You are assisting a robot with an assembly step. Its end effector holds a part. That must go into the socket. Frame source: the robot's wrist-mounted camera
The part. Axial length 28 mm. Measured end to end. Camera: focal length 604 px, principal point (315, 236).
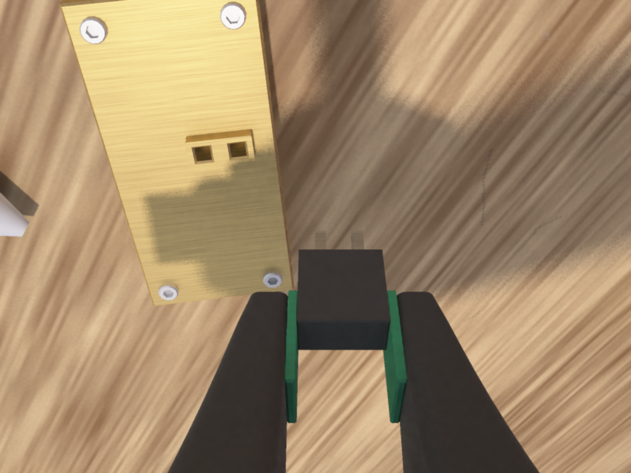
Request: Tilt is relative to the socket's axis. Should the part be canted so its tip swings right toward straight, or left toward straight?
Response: Left
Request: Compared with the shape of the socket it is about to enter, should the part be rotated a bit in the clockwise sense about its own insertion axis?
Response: No
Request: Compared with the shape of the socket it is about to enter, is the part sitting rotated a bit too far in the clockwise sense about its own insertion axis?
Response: Yes
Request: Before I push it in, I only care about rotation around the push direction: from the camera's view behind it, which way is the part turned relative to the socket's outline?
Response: Clockwise
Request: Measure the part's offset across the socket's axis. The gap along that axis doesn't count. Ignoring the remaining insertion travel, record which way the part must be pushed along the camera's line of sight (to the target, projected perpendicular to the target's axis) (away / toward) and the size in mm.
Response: Toward, 13.4 mm
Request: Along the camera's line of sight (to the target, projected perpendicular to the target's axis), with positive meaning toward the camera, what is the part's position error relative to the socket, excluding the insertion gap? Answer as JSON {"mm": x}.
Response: {"mm": -13.4}
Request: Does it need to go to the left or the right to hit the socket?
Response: left
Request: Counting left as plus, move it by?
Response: 24.5 mm
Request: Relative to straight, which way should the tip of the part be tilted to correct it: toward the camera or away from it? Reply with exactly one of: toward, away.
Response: away
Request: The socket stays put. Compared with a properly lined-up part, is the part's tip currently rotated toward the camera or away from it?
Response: The tip is rotated 8° toward the camera.
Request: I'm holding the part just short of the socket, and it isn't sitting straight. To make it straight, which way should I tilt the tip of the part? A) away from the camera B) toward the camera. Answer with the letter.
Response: A
